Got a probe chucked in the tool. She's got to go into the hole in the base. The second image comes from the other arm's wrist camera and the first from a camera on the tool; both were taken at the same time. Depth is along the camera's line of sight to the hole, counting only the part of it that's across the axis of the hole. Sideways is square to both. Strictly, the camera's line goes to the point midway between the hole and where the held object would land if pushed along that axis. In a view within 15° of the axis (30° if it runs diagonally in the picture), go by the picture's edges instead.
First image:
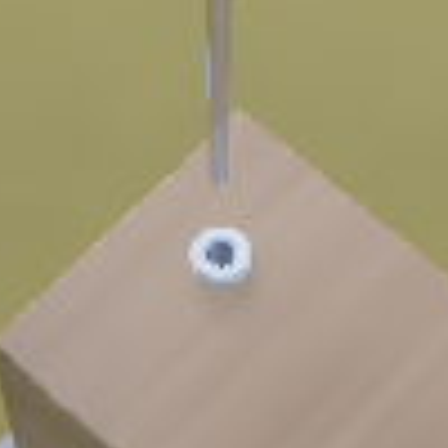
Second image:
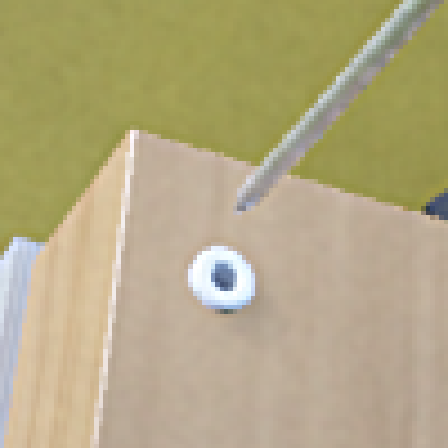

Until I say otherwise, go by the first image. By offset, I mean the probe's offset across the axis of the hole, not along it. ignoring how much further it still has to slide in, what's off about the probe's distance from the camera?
it's too far
